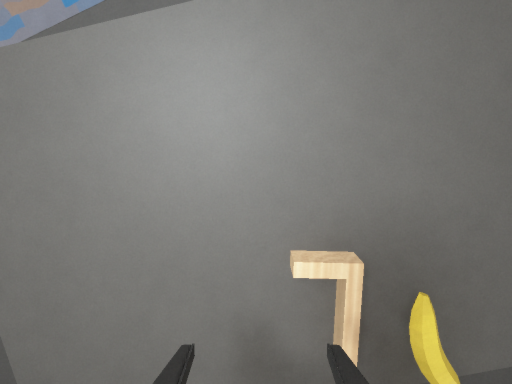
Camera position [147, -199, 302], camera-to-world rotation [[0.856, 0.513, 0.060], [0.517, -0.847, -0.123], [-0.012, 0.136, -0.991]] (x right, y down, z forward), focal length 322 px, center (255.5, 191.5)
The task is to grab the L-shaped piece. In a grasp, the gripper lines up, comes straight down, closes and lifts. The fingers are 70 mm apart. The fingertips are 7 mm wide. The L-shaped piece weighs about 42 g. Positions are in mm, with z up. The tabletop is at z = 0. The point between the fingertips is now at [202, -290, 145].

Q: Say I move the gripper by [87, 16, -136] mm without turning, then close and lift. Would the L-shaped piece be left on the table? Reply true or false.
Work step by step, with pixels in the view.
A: Open fingertips: [309, 292] and [382, 292]
Their height above the table: 9 mm
Way in: clear.
The fingers overlap it by 23 mm from their tips.
Width at the pads: 14 mm
Once gripped, the pads press on it head-on.
Weight: about 42 g
Center of mass: [337, 295], 9 mm horizontally from the middle of where it's gripped
The pads can hold that.
Answer: false
